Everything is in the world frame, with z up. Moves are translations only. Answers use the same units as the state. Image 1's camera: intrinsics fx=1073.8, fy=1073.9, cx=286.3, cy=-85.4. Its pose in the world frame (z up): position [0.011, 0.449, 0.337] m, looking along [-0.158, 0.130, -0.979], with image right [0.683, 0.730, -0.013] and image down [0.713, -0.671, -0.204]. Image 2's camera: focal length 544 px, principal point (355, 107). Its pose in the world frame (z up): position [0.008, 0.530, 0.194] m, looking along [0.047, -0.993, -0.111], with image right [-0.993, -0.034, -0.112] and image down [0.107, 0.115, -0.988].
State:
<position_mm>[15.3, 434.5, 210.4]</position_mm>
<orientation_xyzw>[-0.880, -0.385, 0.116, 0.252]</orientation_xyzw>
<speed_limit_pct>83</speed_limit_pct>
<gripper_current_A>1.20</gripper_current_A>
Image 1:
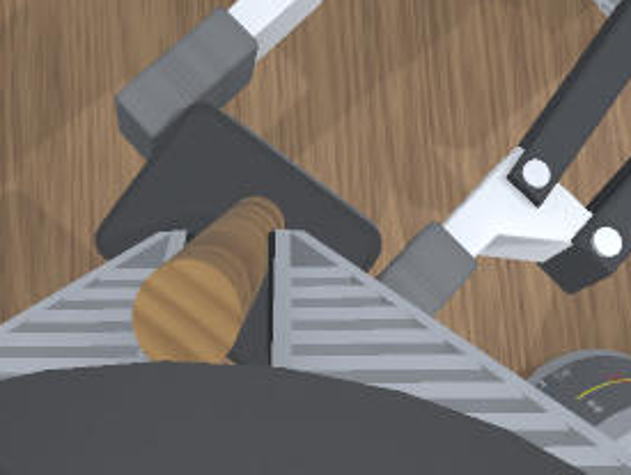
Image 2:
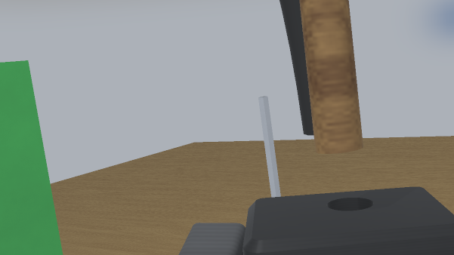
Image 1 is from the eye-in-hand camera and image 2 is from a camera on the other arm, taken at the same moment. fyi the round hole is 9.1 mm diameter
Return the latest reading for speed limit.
83%
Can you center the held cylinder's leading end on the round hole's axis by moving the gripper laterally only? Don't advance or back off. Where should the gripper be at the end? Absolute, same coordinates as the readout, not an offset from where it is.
[14.2, 426.0, 210.2]
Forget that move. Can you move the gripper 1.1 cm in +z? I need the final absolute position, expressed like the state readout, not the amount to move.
[15.3, 434.5, 221.4]
